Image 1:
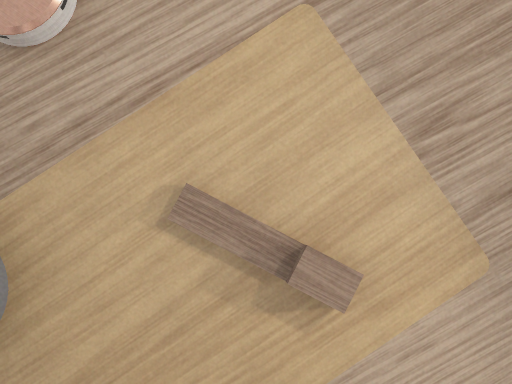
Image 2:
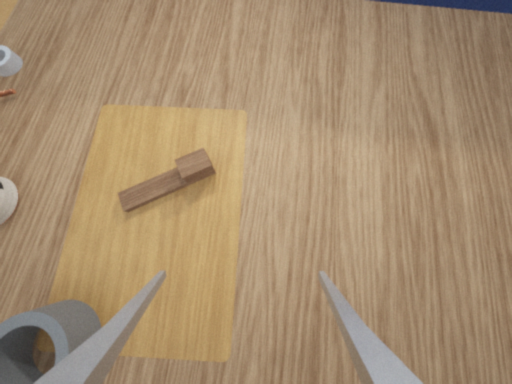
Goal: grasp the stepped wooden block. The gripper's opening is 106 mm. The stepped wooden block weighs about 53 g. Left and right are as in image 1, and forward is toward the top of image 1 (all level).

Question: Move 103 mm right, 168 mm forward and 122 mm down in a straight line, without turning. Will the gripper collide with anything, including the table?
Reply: No
